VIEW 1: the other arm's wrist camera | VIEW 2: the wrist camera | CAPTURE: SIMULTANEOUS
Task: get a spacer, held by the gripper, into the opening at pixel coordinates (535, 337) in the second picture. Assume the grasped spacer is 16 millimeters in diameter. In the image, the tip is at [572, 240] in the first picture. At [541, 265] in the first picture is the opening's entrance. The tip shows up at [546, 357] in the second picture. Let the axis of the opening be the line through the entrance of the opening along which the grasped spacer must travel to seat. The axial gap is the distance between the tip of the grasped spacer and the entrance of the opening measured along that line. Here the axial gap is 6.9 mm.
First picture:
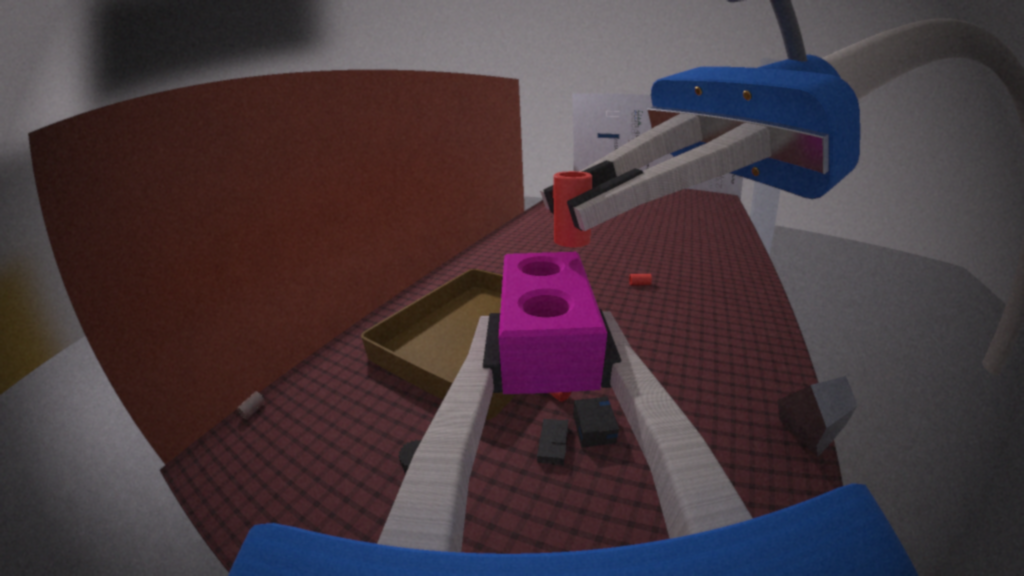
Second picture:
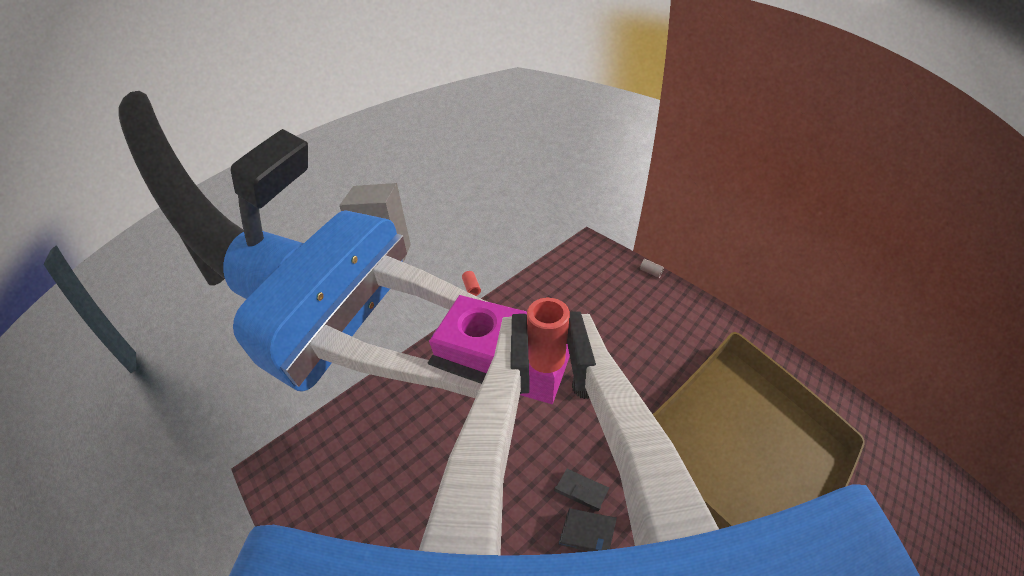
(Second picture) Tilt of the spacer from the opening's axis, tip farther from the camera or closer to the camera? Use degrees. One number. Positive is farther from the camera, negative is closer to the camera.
0.0
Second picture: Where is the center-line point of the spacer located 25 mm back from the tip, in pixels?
[548, 319]
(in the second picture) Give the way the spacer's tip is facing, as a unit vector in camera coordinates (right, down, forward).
[0.05, 0.74, 0.68]
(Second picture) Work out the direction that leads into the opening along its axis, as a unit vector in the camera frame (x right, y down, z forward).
[0.05, 0.74, 0.68]
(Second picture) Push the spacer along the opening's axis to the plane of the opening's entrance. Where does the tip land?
[546, 366]
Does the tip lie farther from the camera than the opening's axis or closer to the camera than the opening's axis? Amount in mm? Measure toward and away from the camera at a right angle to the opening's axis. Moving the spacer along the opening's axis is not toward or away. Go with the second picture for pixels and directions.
closer, 16.6 mm
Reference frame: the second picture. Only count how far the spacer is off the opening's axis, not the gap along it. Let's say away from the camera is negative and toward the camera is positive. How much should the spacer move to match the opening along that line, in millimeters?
-16.6 mm
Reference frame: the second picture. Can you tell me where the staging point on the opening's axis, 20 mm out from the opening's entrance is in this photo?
[535, 308]
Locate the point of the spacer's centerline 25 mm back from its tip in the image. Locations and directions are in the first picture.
[572, 184]
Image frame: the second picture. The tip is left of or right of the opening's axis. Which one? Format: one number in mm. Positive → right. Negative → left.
+5.3
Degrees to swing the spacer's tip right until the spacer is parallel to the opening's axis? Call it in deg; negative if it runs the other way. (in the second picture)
0.0
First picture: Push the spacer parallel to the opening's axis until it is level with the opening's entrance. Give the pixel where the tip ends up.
[571, 255]
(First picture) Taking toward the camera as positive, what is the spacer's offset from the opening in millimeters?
-11.3 mm
